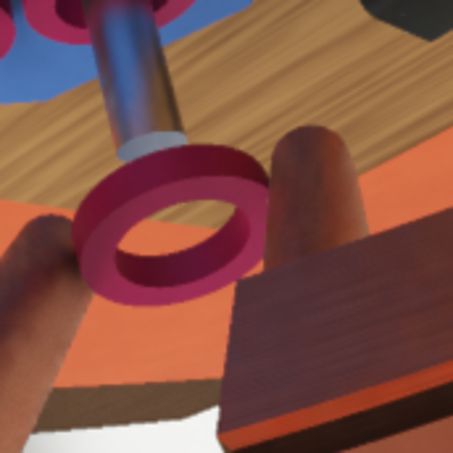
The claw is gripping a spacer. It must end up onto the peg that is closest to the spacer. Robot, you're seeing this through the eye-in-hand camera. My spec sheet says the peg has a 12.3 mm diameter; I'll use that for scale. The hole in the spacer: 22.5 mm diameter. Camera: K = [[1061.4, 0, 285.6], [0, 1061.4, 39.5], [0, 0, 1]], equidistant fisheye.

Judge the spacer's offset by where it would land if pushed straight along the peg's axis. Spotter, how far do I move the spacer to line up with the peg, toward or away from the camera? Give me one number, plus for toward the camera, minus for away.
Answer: -2.3 mm

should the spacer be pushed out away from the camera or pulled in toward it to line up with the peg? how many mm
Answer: pushed out away from the camera, 2.3 mm

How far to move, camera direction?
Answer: 2.3 mm away from the camera.

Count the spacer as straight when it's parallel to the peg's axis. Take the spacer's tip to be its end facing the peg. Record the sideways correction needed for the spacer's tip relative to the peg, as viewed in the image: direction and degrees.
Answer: Right, 4.0°

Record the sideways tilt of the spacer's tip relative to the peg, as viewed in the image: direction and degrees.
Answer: Left, 4.0°

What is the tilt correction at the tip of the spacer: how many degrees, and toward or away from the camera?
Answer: 16.7° toward the camera
